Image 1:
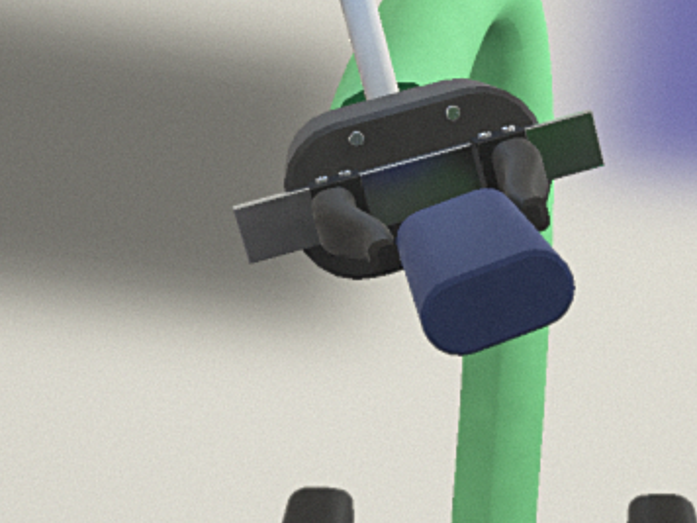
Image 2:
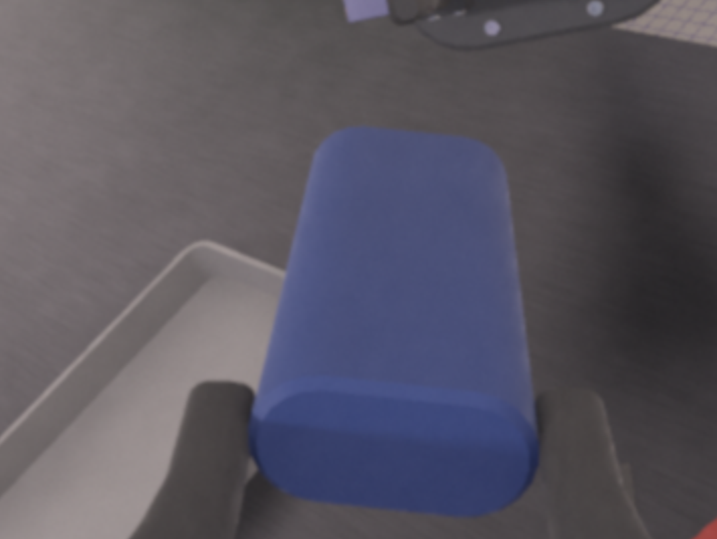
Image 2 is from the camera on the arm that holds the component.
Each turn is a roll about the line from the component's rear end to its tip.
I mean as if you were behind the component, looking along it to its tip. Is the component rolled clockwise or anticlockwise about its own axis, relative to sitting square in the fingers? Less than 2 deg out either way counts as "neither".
Clockwise
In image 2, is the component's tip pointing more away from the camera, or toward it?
Away
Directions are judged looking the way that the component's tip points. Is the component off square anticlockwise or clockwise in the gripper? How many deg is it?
Clockwise, 5 deg
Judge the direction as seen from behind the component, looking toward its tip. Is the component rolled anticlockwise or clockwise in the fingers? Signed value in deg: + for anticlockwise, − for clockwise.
-5
